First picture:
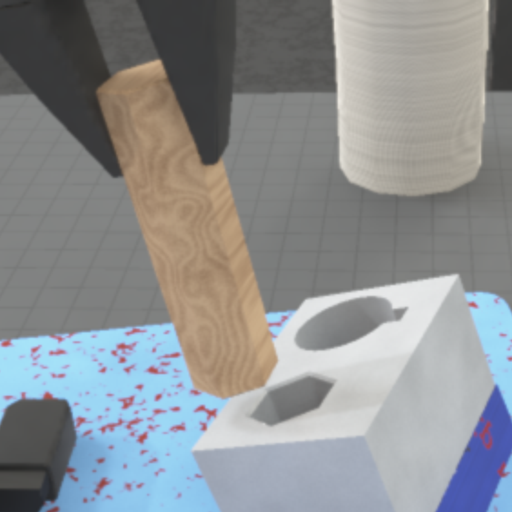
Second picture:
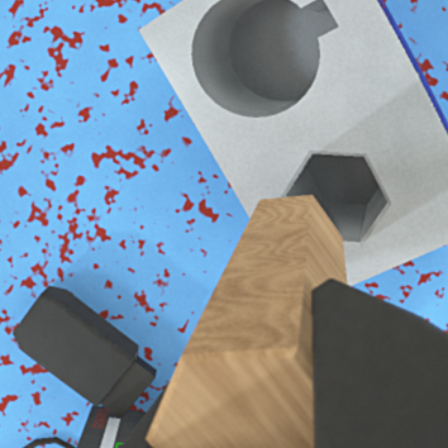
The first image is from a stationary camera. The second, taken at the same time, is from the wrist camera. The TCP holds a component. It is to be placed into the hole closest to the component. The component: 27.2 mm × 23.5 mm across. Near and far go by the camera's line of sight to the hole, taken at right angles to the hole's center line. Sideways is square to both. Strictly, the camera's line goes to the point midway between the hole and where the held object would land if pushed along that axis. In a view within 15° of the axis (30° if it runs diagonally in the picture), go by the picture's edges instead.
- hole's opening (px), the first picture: (290, 398)
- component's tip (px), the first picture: (237, 377)
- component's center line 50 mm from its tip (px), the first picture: (191, 227)
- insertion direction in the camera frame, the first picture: [0.36, 0.81, 0.46]
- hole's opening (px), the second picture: (336, 199)
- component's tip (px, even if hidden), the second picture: (290, 240)
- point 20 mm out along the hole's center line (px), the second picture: (328, 221)
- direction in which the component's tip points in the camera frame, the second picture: [0.11, -0.36, 0.93]
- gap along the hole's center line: 10.9 mm
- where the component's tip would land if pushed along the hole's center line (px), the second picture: (297, 227)
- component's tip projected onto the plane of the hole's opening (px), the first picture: (250, 406)
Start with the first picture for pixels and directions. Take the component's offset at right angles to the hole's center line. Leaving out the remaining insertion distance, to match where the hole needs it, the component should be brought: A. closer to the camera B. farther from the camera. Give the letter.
A
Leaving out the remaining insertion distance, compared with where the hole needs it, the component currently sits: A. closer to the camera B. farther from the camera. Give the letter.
B
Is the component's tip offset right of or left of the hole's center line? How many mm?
left, 12.4 mm
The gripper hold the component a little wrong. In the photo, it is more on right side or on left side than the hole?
Left side
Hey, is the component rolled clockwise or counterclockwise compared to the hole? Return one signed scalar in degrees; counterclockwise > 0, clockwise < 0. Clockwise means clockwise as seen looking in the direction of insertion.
7
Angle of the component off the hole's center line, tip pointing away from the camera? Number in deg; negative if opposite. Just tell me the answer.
4
